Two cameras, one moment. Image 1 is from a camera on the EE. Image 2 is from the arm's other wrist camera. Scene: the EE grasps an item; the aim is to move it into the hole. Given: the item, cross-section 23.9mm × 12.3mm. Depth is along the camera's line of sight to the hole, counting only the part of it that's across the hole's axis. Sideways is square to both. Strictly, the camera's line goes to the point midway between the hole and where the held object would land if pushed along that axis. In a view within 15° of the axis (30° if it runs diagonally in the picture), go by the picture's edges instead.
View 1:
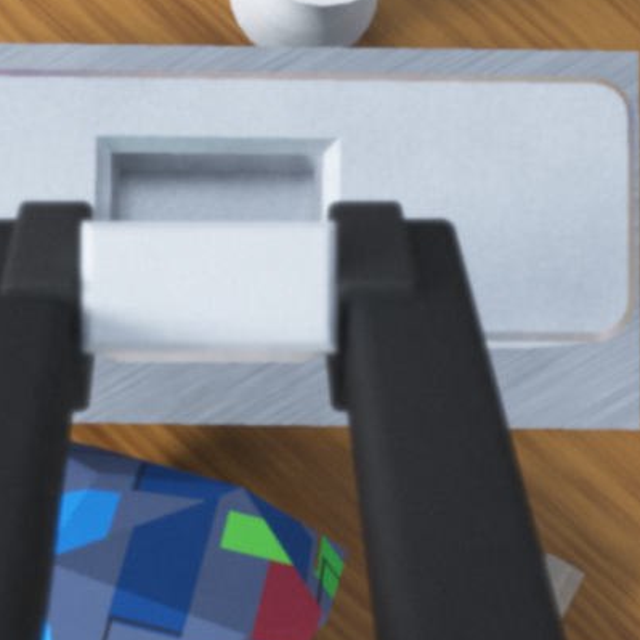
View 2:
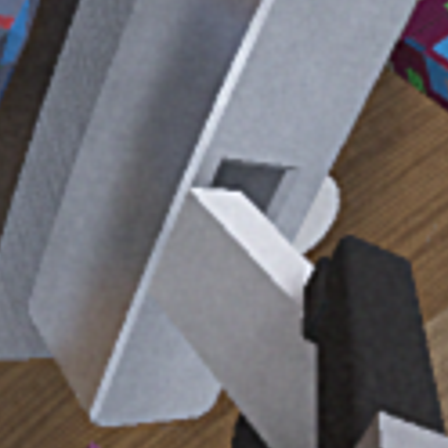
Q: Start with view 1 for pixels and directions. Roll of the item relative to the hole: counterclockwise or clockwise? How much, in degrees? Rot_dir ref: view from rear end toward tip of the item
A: counterclockwise, 1 degree
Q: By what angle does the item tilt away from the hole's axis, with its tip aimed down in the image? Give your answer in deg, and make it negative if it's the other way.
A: +1
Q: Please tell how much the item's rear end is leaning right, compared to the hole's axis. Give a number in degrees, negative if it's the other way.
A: -1
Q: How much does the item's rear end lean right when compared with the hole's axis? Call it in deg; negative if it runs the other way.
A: -1
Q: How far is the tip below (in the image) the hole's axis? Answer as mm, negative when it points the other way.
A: +13.9
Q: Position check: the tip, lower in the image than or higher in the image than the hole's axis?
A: lower
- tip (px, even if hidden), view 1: [213, 315]
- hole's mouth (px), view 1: [216, 215]
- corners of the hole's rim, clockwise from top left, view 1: [110, 149], [324, 152], [323, 282], [107, 279]
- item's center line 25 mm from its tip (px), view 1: [211, 304]
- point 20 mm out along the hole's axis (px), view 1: [217, 197]
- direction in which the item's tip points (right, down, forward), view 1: [0.01, 0.07, 1.00]
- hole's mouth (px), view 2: [232, 230]
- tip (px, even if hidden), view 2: [190, 238]
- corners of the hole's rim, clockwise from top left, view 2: [225, 166], [291, 175], [238, 286], [173, 285]
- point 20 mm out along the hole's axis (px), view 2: [282, 285]
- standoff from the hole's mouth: 4.9 mm
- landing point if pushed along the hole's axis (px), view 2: [179, 225]
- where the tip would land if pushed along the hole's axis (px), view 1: [213, 317]
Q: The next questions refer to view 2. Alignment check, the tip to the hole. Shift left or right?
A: right
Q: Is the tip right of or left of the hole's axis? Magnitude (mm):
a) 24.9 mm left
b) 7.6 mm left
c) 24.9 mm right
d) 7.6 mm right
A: b
